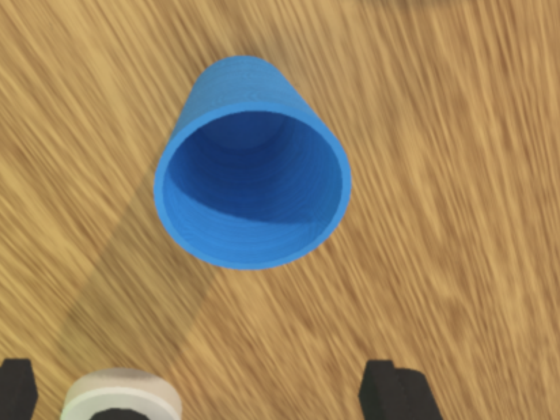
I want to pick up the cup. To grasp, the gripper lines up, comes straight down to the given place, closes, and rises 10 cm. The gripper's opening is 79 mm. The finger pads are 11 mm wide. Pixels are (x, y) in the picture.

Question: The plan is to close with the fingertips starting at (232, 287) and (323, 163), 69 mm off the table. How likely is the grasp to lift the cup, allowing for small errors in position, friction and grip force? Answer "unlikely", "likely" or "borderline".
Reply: unlikely
